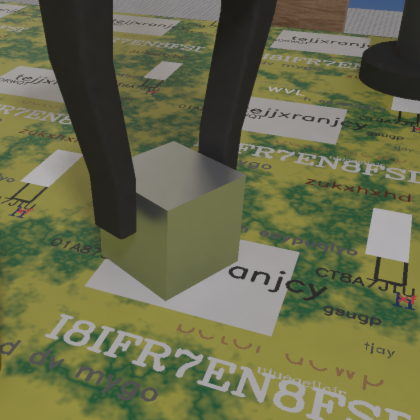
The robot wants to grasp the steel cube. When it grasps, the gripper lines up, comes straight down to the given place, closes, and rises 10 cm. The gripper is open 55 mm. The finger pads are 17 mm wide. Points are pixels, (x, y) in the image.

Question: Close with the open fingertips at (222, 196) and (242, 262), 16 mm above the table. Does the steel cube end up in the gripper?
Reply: No
